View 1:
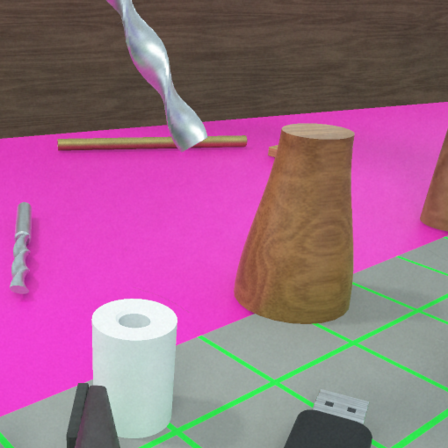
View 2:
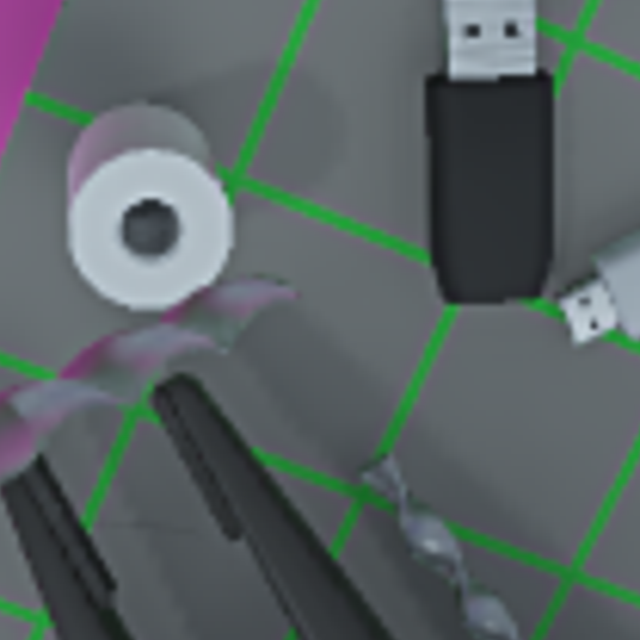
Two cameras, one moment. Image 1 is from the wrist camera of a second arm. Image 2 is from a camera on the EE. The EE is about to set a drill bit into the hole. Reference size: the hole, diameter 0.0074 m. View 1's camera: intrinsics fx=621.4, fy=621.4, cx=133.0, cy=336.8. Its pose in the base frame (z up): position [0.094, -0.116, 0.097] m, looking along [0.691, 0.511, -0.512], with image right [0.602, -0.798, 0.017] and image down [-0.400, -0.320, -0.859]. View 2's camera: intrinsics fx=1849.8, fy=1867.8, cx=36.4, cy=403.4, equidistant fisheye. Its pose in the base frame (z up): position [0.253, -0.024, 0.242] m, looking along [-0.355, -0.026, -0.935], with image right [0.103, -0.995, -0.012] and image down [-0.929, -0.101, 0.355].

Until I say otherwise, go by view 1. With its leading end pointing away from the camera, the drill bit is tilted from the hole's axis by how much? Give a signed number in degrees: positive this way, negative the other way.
-16.8
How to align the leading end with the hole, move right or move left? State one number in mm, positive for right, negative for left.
-11
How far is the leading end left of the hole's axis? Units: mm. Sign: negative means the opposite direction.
-11
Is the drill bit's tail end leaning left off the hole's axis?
yes
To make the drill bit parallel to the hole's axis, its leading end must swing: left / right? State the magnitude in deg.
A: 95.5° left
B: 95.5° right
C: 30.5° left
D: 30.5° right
C
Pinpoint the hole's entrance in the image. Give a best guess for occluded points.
(134, 318)
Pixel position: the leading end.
(194, 145)
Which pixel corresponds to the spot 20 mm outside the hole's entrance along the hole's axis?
(136, 236)
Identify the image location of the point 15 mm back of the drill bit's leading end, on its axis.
(158, 73)
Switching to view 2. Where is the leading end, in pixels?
(269, 289)
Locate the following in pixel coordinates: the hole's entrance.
(150, 230)
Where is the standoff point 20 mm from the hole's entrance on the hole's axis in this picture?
(159, 279)
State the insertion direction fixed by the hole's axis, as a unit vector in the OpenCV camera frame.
[0.01, -0.36, 0.93]
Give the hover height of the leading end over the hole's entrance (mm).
40
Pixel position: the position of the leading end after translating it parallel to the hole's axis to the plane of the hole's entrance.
(233, 190)
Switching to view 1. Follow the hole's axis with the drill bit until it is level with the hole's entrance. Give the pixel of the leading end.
(182, 320)
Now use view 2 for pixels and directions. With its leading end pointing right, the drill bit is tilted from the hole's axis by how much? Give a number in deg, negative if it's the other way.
33.2
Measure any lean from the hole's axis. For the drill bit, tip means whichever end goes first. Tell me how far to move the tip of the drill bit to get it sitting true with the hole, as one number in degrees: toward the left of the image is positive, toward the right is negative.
33.2°
